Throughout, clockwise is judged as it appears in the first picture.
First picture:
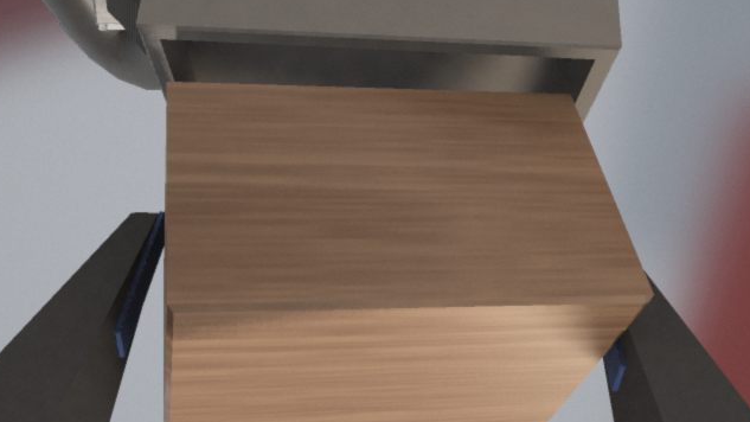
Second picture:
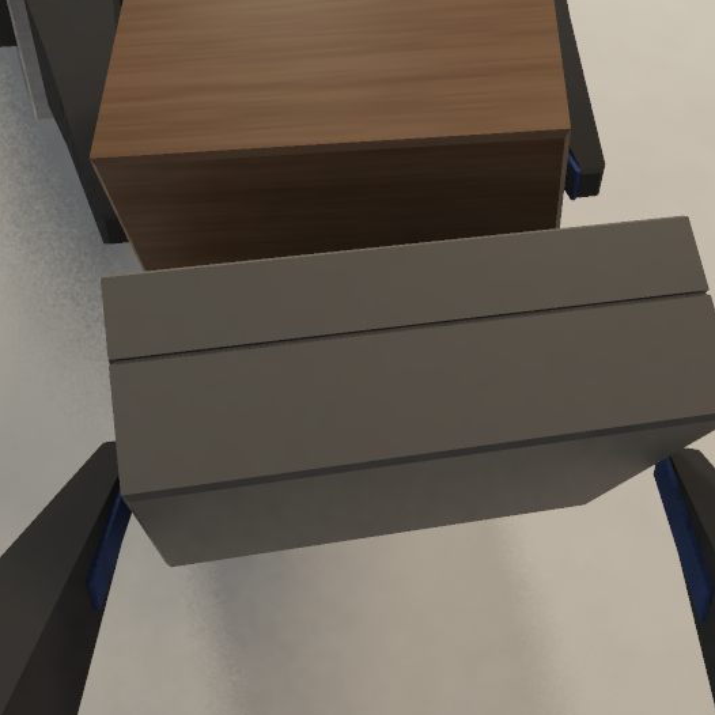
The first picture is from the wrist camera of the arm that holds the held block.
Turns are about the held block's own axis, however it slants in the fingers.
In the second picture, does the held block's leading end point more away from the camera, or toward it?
Toward
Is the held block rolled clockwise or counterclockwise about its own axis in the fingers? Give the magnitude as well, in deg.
10° clockwise
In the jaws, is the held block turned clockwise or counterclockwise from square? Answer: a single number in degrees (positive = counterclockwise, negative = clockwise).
-10
